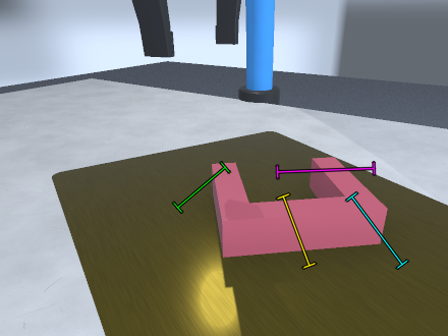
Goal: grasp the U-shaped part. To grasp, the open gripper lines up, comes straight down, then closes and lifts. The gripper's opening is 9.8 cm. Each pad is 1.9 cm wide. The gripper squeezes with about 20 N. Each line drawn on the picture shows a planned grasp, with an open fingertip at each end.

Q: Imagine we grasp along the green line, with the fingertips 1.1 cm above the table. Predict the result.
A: It slips out as the fingers close.
